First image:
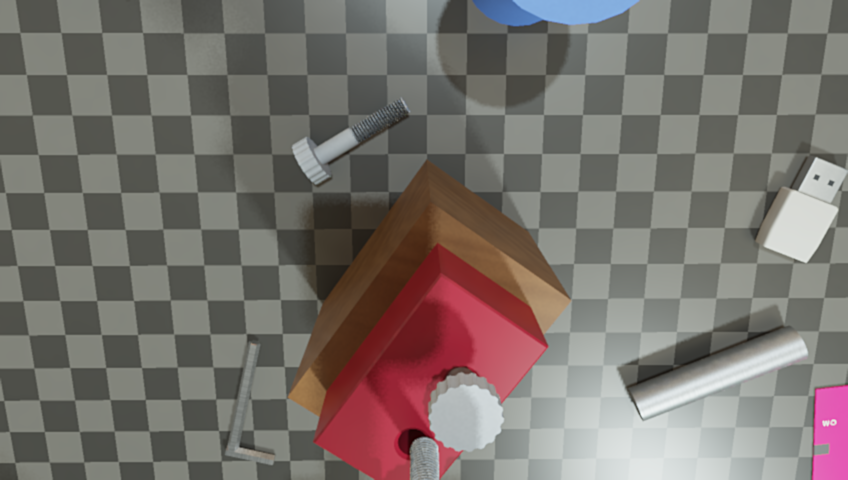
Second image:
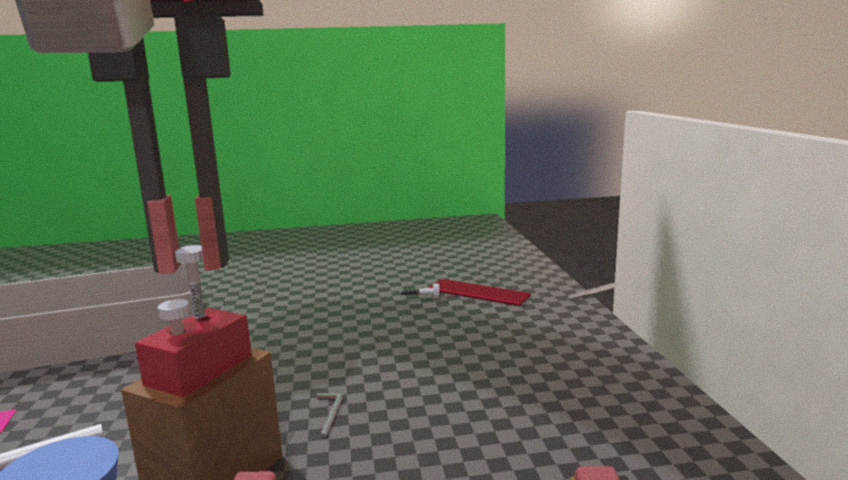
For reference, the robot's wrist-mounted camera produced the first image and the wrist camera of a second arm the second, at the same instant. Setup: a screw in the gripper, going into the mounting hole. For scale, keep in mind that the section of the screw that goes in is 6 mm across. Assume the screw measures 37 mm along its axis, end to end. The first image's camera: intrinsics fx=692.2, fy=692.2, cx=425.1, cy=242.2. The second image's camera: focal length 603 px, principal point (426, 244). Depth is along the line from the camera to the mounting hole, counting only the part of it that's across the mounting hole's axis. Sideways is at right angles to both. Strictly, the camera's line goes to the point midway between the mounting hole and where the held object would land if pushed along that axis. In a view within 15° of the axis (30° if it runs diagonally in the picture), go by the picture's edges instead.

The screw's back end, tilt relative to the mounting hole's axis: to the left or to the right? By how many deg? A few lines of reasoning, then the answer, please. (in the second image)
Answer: Tip at (199, 316)
30 mm back along its center line: (191, 262)
If it were straight, that would be at (191, 262)
The difference has a component of 0.3 px to the right
At about 2.09 px/mm, that's 0.3 / 2.09 = 0.1 mm
Its back end leans asin(0.1 / 30) = 0° that way
Final answer: 0 deg
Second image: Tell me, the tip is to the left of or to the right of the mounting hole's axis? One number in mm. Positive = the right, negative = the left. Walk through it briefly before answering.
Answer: Tip at (199, 316), mounting hole at (204, 318)
Gap along the axis ≈ 1.5 mm
Pushed straight in, it lands at (199, 318)
Its miss has a component of 4.8 px to the left
Scale that way ≈ 2.03 px/mm
Offset = 4.8 / 2.03 = 2.4 mm
Final answer: -2.4
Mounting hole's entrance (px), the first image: (412, 444)
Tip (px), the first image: (424, 448)
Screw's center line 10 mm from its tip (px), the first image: (424, 476)
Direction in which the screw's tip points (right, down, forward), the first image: [-0.01, -0.27, 0.96]
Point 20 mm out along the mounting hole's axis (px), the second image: (199, 282)
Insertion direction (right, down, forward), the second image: [0.03, 0.96, 0.29]
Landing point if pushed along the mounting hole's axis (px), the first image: (424, 445)
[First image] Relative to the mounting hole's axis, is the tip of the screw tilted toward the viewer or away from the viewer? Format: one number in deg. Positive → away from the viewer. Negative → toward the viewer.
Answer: 0
